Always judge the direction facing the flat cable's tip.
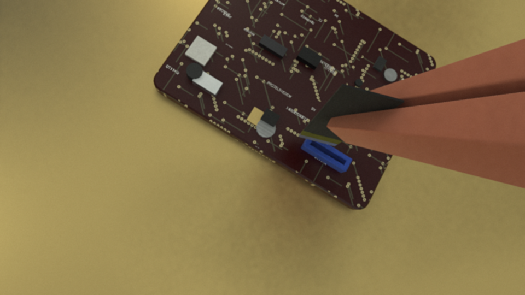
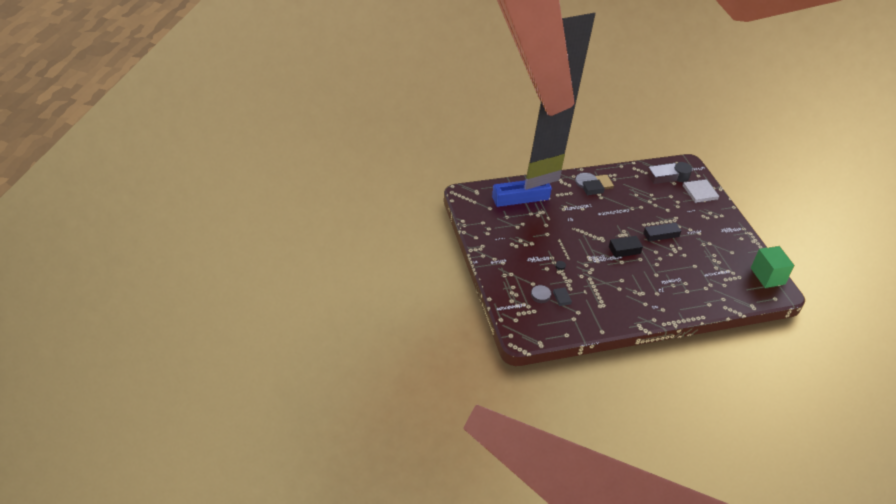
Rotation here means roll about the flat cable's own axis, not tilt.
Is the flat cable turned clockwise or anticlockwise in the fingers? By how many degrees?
Clockwise, 16.1 degrees
